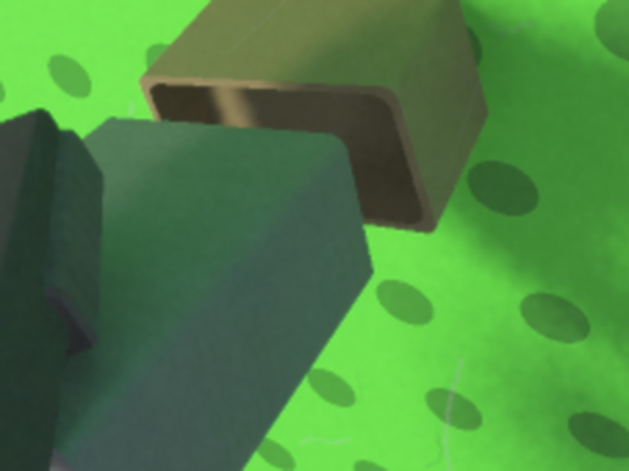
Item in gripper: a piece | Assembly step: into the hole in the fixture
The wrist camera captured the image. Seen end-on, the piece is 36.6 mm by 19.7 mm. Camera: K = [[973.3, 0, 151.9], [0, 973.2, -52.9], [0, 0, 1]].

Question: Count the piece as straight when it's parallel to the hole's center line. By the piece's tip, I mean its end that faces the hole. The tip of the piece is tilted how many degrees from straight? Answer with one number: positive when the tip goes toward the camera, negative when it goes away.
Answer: -7°
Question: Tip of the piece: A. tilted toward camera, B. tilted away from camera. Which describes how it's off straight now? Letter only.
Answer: B
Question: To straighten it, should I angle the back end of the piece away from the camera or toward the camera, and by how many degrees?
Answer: Away from the camera, 7 degrees
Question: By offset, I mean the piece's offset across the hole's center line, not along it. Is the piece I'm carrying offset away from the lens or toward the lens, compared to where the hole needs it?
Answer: It's offset toward the lens.
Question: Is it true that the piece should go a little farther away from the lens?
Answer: Yes
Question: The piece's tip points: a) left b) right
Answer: b
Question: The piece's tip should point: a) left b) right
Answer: a
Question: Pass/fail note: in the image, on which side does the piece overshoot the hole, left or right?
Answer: Left
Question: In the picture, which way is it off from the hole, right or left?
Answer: left
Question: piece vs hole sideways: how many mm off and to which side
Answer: 2.0 mm, left
